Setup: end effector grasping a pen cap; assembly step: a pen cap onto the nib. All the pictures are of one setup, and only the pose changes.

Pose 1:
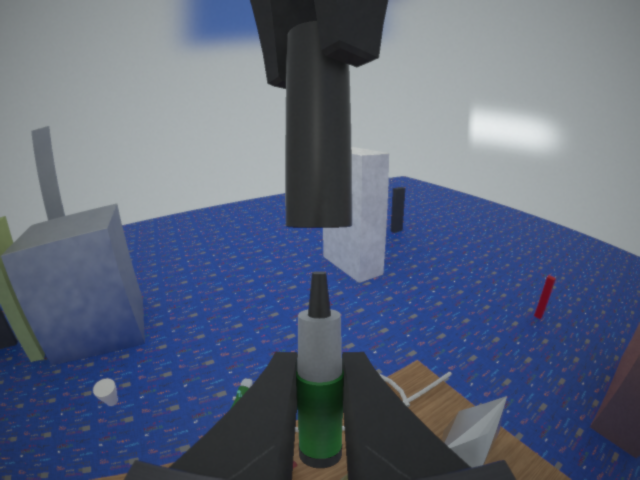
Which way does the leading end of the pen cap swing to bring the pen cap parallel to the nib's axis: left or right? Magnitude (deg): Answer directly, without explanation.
0°
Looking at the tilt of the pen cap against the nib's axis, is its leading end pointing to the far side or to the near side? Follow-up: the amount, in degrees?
0°
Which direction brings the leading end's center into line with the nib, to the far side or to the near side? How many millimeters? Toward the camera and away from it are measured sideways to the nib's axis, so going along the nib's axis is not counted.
0.0 mm
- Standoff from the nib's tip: 11.6 mm

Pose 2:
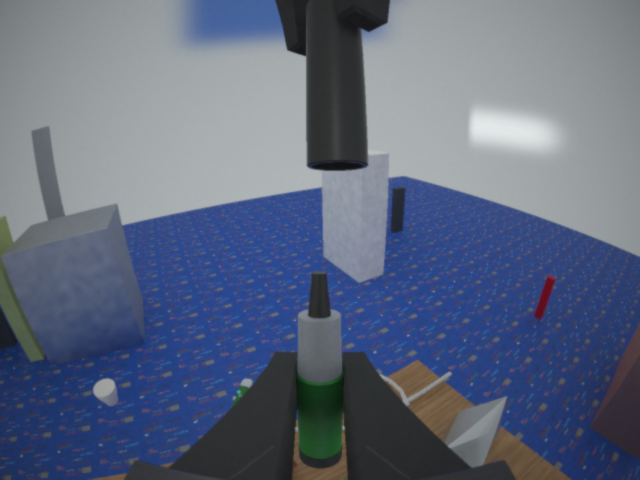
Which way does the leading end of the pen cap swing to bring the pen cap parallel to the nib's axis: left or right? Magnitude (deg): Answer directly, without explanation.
0°
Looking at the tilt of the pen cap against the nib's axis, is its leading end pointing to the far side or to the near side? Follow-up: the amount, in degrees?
Near side, 1°
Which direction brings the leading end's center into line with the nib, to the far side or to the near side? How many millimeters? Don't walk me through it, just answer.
Near side, 5.9 mm
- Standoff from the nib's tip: 27.1 mm

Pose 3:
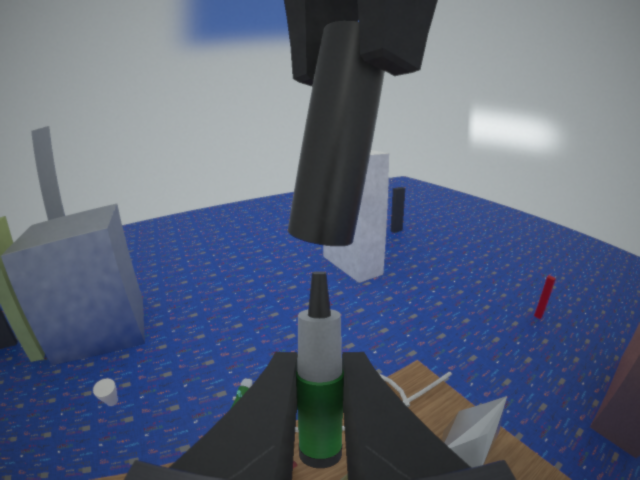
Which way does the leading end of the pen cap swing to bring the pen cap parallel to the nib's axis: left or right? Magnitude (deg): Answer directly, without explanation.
Right, 10°
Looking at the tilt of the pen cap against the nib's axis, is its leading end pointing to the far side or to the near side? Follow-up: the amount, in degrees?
Far side, 9°
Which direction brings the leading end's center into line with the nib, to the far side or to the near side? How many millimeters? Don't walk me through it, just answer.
0.0 mm
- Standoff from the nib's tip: 9.0 mm

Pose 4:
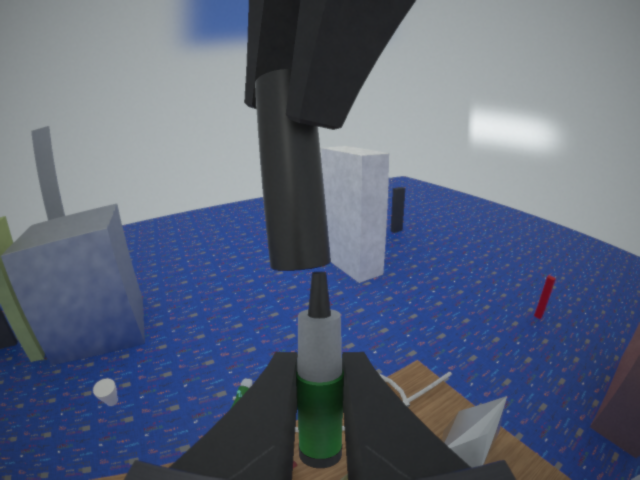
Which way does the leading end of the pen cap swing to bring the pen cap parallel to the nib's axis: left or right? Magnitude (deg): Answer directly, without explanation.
Left, 5°
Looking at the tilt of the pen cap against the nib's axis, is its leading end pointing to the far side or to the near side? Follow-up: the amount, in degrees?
Near side, 1°
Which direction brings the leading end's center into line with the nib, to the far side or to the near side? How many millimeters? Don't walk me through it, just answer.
Near side, 6.1 mm
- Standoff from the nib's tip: 0.9 mm
